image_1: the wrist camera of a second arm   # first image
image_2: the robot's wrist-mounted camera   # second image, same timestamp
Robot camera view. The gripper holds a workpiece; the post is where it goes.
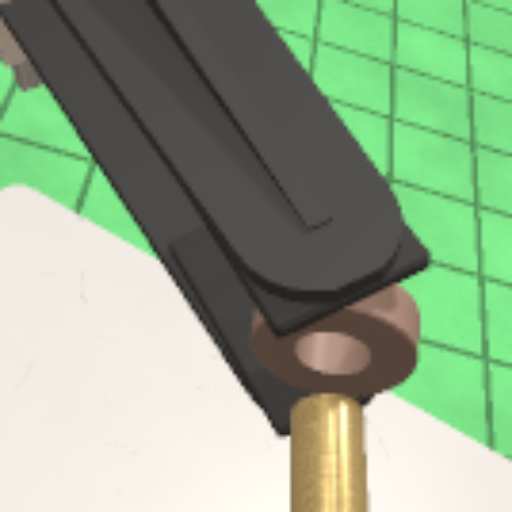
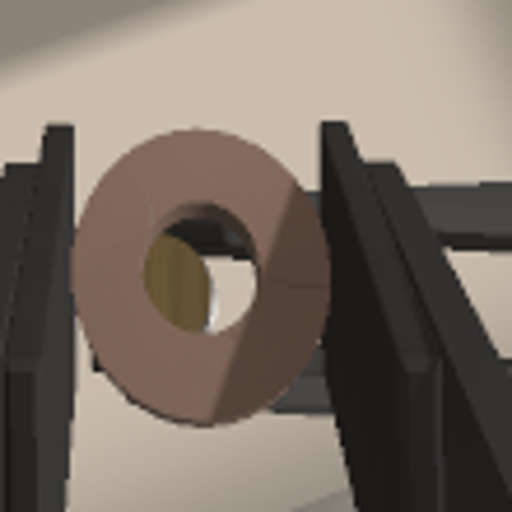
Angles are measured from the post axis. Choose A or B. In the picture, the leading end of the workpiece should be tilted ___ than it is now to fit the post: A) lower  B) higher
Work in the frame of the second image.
B
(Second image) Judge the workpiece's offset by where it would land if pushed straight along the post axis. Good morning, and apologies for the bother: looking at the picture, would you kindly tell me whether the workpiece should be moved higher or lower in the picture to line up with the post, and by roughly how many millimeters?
Lower, by 1 mm
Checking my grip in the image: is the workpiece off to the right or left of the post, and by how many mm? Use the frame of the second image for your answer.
Right, 3 mm
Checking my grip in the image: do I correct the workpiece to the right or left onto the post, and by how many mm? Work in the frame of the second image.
Left, 3 mm
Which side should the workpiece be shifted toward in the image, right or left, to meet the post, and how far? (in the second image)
Left, 3 mm
